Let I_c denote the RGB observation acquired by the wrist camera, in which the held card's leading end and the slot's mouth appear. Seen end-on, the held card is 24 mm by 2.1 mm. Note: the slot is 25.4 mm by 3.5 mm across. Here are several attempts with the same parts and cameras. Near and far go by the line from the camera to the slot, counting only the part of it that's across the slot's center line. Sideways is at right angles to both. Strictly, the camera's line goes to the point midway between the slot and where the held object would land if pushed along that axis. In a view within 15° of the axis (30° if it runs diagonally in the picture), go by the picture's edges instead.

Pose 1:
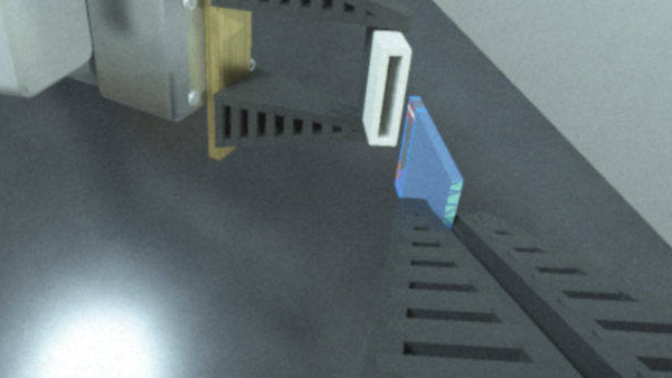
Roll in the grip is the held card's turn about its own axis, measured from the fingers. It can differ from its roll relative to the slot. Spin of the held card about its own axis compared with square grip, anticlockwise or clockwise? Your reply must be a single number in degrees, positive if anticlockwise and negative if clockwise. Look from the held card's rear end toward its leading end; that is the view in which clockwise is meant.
0
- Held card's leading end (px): (406, 142)

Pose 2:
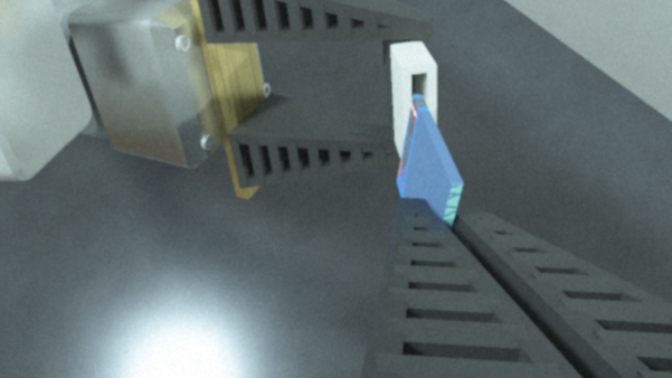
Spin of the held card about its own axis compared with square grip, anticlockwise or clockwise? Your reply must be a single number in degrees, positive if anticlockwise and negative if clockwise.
0
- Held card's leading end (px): (408, 139)

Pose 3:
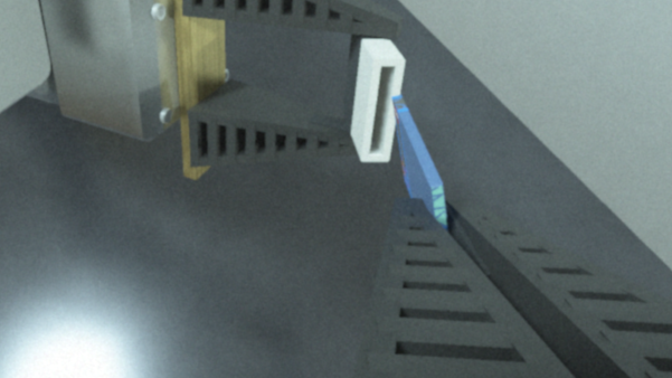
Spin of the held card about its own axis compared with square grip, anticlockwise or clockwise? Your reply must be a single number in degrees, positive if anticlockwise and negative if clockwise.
16
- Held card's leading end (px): (402, 139)

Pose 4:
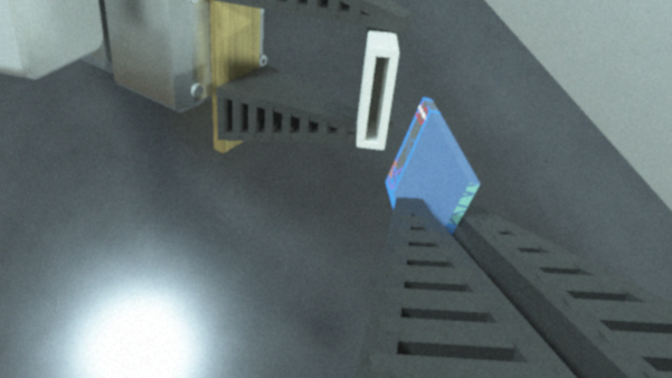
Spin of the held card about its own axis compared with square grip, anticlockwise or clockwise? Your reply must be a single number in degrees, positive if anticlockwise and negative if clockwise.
-13
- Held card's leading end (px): (407, 142)

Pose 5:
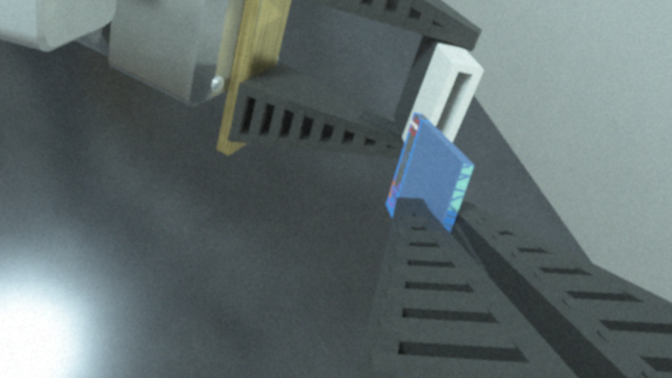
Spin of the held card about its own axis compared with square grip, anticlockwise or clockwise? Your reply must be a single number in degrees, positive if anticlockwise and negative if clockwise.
-10
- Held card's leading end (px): (403, 159)

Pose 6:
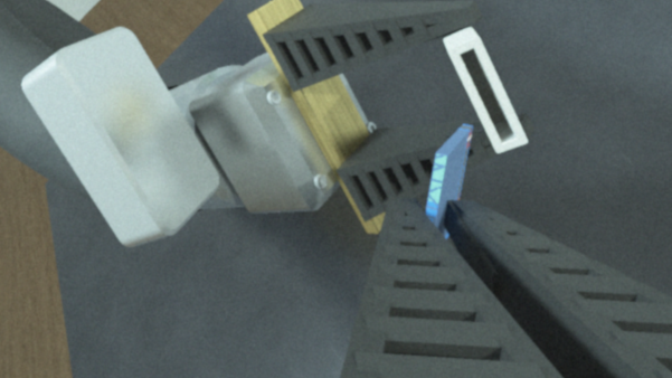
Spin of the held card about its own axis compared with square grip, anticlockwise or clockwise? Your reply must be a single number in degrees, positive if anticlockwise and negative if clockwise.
-4
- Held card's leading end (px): (458, 174)

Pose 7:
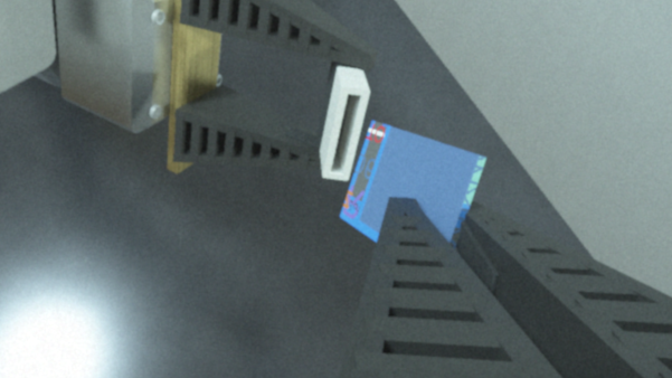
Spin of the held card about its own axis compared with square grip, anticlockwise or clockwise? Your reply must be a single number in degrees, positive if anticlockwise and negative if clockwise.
-18
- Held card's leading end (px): (358, 169)
